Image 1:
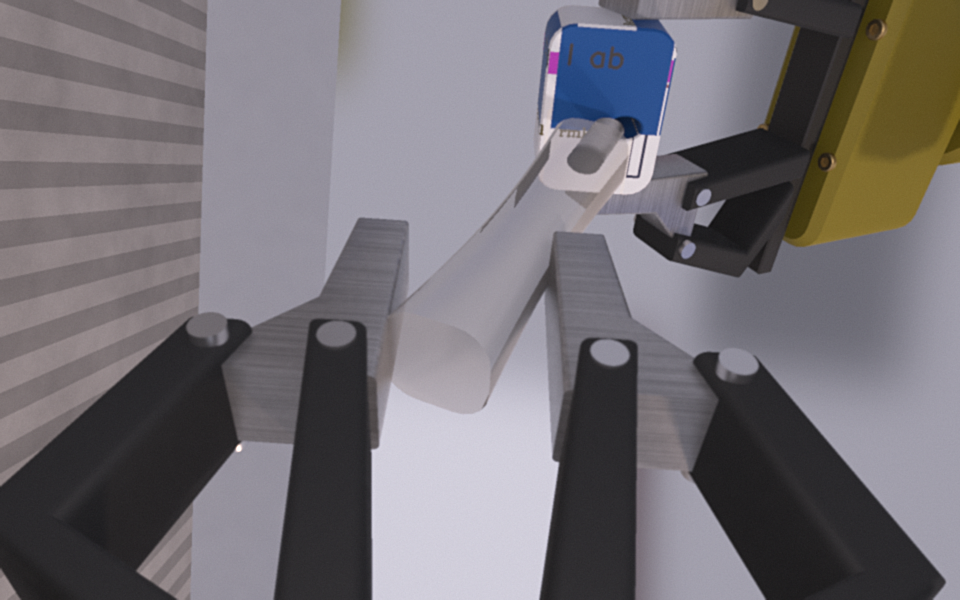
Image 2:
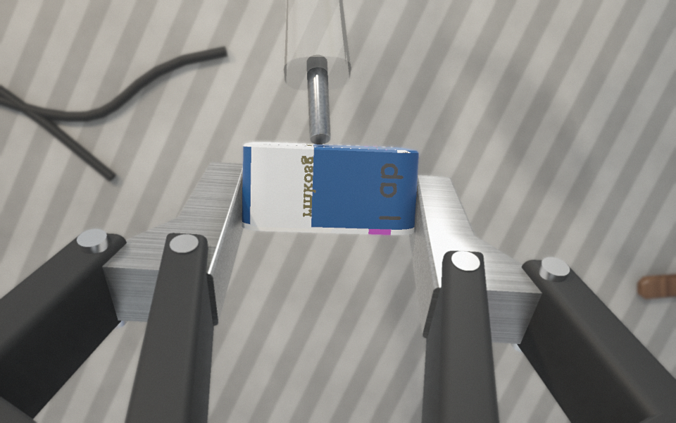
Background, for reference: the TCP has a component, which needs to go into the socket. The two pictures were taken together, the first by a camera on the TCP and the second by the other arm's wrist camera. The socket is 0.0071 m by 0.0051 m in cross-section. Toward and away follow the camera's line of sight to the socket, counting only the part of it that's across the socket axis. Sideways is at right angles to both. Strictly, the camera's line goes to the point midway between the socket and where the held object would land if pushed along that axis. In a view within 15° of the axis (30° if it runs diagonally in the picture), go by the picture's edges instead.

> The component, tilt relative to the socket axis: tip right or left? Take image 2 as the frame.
Right

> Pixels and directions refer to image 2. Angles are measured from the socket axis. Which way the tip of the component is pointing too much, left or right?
It points too much to the right.

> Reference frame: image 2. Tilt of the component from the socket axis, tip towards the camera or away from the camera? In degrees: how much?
Towards, 22°

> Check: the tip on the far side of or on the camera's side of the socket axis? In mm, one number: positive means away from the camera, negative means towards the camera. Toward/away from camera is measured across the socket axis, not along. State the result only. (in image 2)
+4

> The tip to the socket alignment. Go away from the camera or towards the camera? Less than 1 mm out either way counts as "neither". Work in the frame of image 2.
Towards
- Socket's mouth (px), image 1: (625,128)
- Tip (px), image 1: (609,128)
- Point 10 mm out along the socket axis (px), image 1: (631,146)
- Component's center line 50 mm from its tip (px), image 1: (524,242)
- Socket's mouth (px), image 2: (318,146)
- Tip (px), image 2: (320,139)
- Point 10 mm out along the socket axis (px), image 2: (320,97)
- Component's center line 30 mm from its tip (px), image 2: (314,15)
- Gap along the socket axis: 1 mm
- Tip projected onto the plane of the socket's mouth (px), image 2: (320,145)
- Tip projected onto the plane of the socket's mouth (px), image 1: (608,125)

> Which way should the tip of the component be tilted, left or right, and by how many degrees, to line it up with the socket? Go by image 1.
Left, 21 degrees
